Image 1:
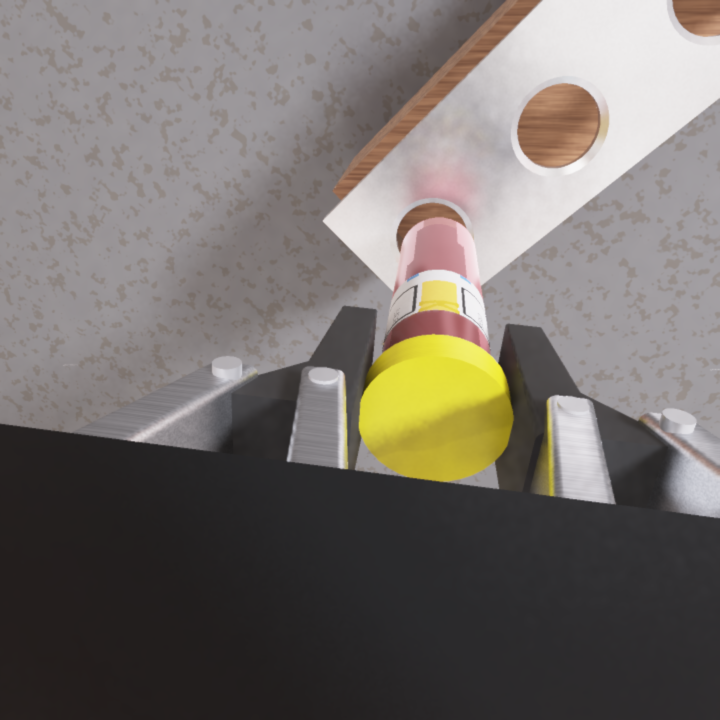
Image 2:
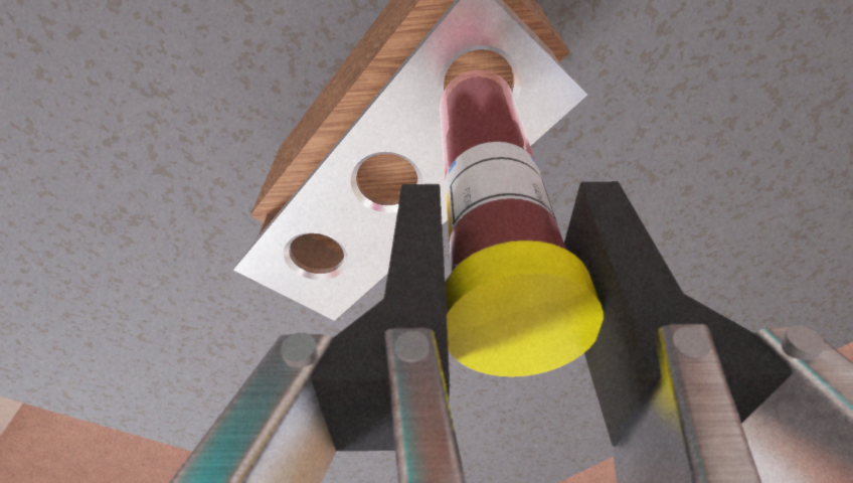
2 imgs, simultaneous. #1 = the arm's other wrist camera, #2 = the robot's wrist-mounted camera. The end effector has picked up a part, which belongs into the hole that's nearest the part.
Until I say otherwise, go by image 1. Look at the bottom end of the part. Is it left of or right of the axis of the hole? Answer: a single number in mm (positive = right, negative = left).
2.2
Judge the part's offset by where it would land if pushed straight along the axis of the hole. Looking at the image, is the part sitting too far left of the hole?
No
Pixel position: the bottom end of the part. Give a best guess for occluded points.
(437,252)
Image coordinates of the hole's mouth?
(431,240)
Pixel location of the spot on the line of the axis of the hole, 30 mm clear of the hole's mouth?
(429,273)
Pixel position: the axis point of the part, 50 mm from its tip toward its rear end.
(436,323)
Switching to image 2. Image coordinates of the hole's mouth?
(479,87)
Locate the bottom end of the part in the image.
(476,104)
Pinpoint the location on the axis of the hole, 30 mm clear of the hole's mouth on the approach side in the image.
(489,130)
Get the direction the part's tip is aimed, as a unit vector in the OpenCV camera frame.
[-0.01, -0.65, 0.76]
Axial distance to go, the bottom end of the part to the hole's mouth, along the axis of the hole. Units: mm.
12.6 mm
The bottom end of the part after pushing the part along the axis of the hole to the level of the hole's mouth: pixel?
(472,88)
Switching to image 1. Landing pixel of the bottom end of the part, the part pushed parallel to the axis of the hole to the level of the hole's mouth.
(438,240)
